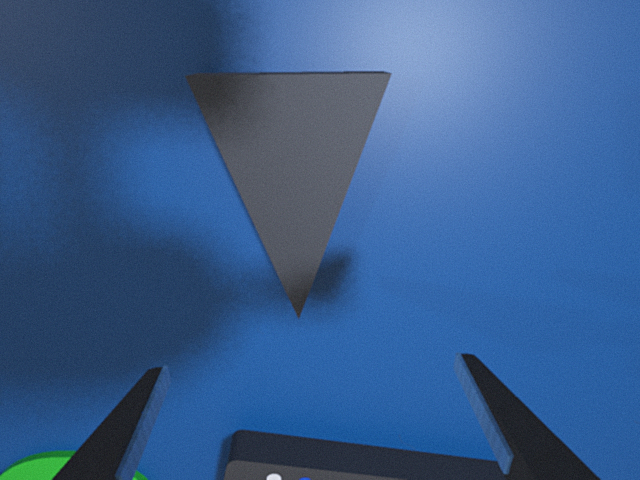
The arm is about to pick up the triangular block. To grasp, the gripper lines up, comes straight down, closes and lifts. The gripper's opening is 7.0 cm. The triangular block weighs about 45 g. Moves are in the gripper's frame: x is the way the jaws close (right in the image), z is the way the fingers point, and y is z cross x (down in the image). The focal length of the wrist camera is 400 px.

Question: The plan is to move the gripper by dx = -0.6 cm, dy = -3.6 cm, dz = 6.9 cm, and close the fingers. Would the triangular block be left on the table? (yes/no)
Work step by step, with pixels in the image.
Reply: Open fingertips: (192, 158) and (384, 152)
Their height above the table: 0.6 cm
Way in: clear.
The fingers overlap it by 1.1 cm from their tips.
Width at the pads: 4.5 cm
Once gripped, the pads press on it about 20° from head-on.
Weight: about 45 g
Center of mass: (293, 165), 0.3 cm horizontally from the middle of where it's gripped
The pads can hold that.
Answer: no
